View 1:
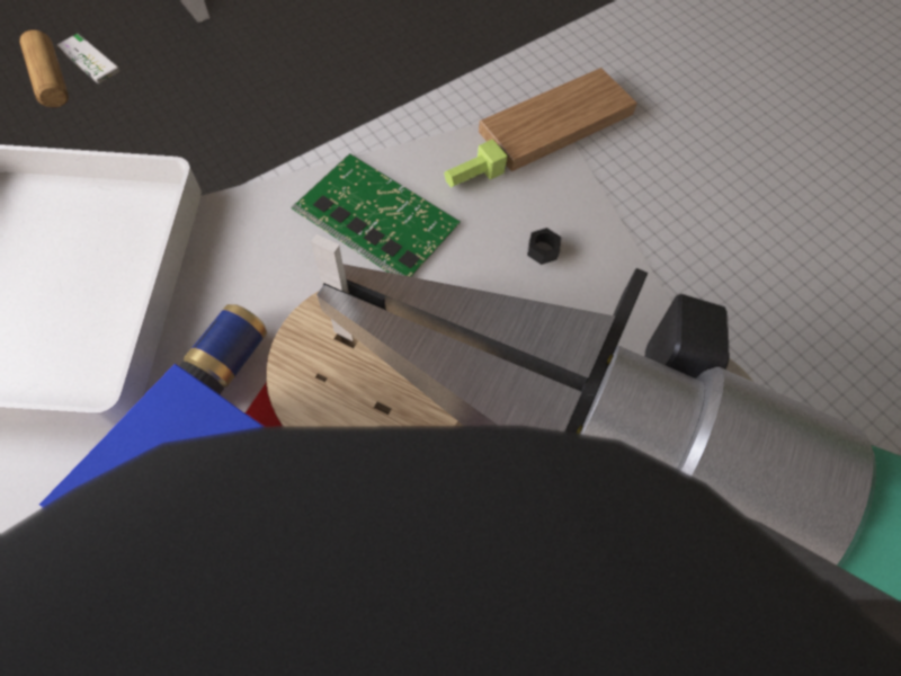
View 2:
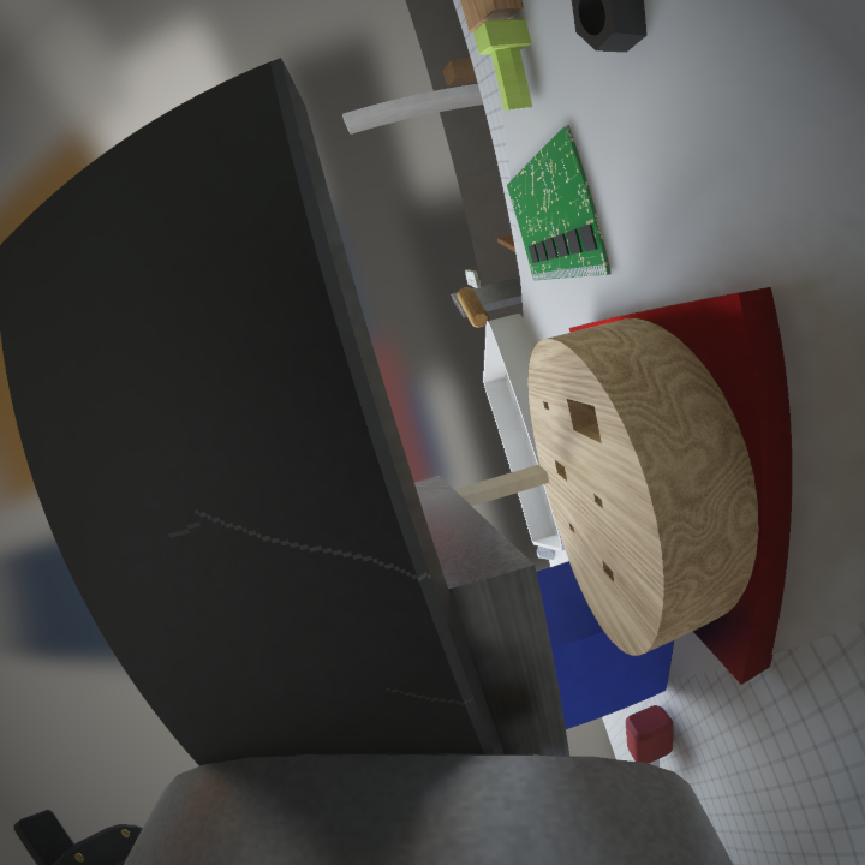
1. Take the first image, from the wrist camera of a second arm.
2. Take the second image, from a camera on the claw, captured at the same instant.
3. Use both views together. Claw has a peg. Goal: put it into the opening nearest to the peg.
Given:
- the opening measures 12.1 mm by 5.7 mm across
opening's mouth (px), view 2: (560, 469)
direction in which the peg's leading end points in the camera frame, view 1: [-0.04, 0.45, 0.89]
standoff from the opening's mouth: 6.3 mm
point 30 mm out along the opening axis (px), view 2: (481, 493)
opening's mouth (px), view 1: (346, 339)
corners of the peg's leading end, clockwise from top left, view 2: (538, 464), (547, 471), (549, 482), (541, 474)
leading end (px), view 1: (345, 333)
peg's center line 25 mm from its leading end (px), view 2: (477, 493)
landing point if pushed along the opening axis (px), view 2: (560, 468)

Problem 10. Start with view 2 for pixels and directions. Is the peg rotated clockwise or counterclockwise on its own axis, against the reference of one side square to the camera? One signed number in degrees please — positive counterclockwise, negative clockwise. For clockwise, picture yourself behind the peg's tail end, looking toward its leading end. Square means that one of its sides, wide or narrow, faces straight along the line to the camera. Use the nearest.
-19.2
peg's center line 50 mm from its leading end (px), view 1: (333, 281)
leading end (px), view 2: (544, 473)

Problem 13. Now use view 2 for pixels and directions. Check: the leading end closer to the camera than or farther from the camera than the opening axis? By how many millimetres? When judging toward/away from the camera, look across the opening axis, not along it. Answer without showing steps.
closer, 0.2 mm
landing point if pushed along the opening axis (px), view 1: (346, 338)
